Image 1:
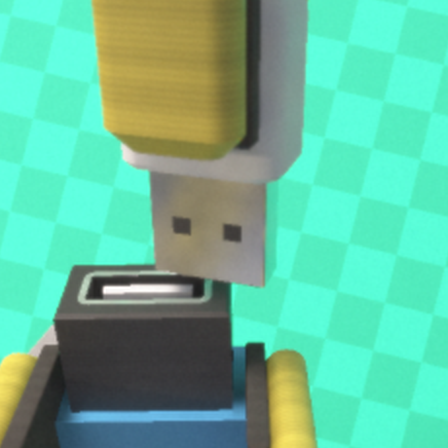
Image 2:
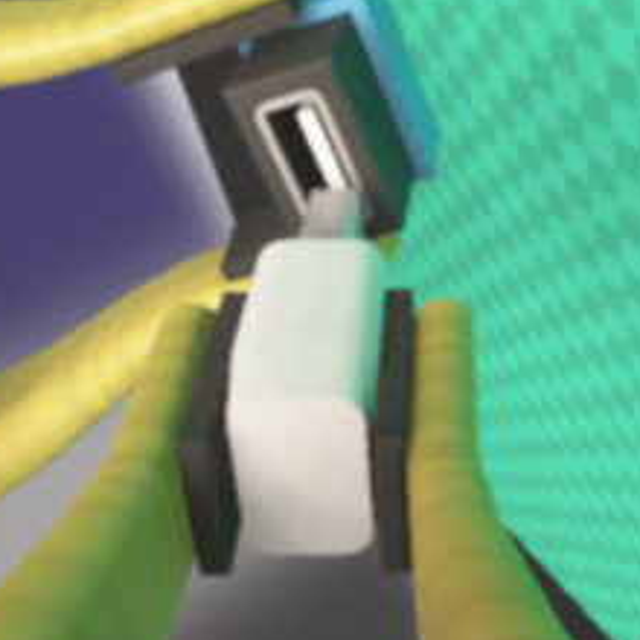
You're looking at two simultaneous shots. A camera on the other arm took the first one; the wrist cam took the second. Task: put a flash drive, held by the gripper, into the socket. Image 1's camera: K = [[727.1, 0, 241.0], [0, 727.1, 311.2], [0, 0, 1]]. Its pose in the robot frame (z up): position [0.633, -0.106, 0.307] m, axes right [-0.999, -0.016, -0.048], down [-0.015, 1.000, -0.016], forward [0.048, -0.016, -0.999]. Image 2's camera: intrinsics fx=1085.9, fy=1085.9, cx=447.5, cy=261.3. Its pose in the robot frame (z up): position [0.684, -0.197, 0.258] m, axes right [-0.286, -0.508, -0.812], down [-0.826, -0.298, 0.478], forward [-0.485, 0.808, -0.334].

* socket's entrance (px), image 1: (146, 287)
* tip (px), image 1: (215, 270)
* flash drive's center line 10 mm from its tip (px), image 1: (213, 179)
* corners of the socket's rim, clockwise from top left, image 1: (91, 275), (205, 274), (203, 299), (84, 300)
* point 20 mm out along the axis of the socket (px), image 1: (126, 101)
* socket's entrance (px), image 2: (315, 165)
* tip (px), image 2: (340, 246)
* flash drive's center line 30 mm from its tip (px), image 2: (304, 468)
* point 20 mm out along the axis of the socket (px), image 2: (272, 284)
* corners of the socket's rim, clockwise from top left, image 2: (261, 112), (313, 96), (366, 215), (317, 229)
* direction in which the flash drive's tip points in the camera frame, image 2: [0.00, -0.52, 0.86]
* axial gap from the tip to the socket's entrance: 2 mm
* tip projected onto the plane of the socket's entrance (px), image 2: (343, 234)
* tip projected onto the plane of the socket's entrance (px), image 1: (216, 288)
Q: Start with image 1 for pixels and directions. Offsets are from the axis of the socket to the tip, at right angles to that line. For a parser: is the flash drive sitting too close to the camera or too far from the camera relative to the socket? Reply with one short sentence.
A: It is too close to the camera.
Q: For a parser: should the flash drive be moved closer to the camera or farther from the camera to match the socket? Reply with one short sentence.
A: It should be moved farther from the camera.
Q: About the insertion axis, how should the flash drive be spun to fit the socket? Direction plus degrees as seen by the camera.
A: CCW 19°
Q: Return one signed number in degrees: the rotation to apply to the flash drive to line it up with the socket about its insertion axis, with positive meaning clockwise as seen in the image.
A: -19
